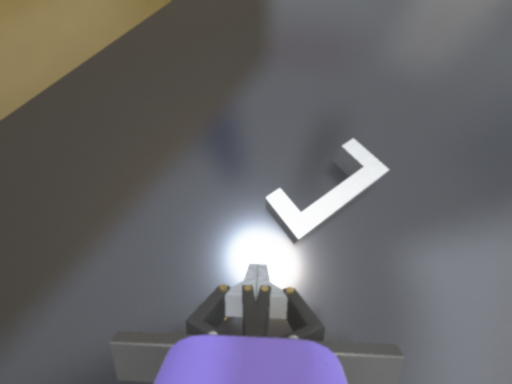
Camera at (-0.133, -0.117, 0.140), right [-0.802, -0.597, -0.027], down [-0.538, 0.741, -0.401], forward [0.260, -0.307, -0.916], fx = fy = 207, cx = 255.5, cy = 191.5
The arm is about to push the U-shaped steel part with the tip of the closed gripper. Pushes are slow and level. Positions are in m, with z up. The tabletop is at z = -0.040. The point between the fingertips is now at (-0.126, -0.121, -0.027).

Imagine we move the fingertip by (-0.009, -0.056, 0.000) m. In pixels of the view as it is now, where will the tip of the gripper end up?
(306, 220)

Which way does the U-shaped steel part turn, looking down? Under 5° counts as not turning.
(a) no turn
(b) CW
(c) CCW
a

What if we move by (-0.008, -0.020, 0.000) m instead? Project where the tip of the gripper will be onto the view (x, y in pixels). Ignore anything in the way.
(281, 256)

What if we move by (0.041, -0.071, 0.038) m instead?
(268, 152)

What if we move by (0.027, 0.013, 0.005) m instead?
(217, 263)

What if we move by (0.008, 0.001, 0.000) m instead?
(248, 265)

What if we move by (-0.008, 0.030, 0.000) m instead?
(241, 315)
